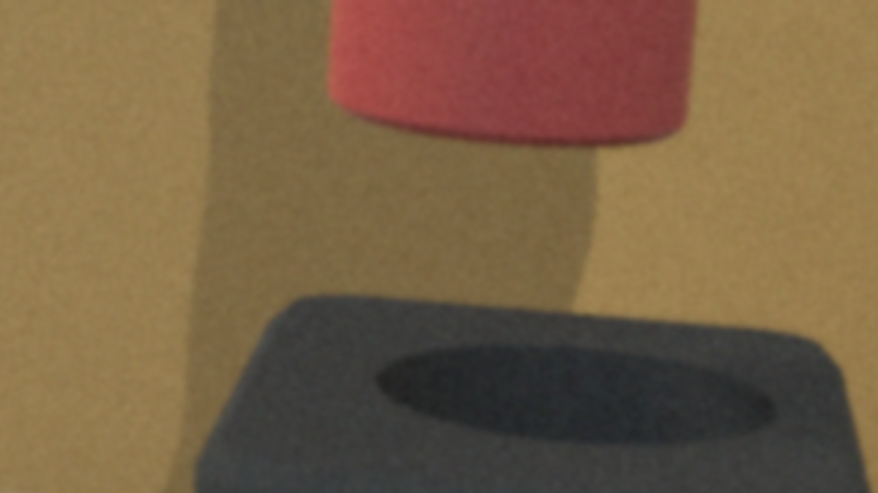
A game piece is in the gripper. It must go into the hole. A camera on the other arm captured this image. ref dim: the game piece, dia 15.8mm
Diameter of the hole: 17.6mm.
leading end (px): (507, 117)
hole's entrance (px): (577, 392)
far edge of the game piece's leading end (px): (511, 92)
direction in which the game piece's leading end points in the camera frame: [-0.08, 0.92, 0.38]
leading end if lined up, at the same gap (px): (596, 142)
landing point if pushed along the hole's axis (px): (491, 360)
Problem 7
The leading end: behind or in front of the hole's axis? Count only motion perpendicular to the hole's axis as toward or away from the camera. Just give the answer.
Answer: behind
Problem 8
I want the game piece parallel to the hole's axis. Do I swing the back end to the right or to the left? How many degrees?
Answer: 0 degrees
